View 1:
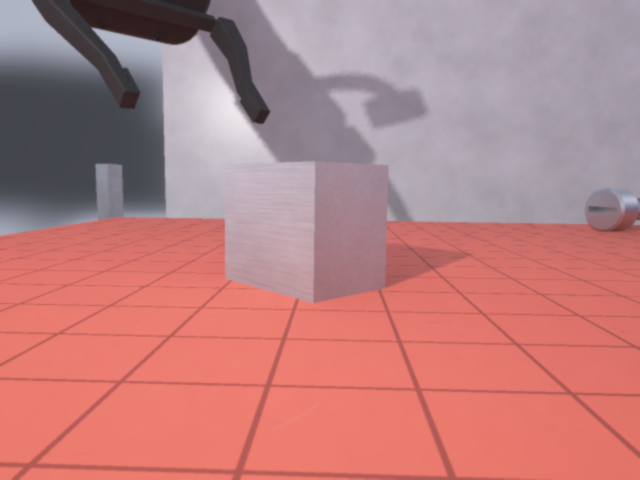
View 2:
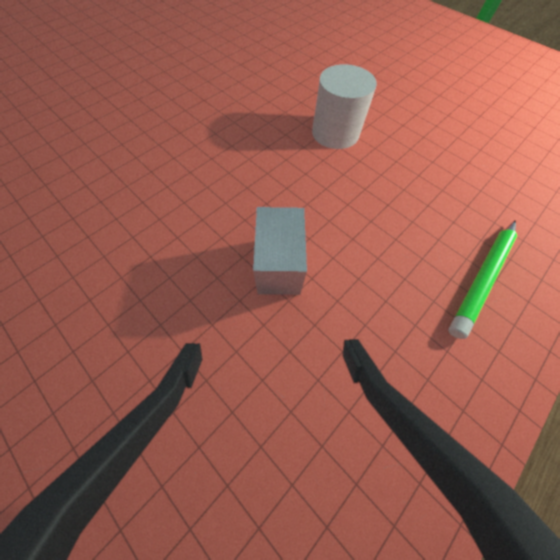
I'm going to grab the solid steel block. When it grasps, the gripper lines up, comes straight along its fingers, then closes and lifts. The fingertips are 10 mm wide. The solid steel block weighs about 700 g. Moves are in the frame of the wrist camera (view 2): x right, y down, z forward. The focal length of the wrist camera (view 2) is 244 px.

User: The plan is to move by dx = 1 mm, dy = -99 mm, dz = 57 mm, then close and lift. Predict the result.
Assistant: The fingers miss it, and close on air.

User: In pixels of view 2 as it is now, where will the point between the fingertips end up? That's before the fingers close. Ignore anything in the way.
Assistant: (276, 186)

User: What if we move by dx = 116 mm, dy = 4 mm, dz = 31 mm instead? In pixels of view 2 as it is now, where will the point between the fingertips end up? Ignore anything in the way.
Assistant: (466, 340)

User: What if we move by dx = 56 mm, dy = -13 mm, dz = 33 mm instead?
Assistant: (365, 312)

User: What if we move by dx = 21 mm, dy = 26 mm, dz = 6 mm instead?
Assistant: (315, 396)

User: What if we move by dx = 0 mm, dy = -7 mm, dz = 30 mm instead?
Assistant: (274, 323)
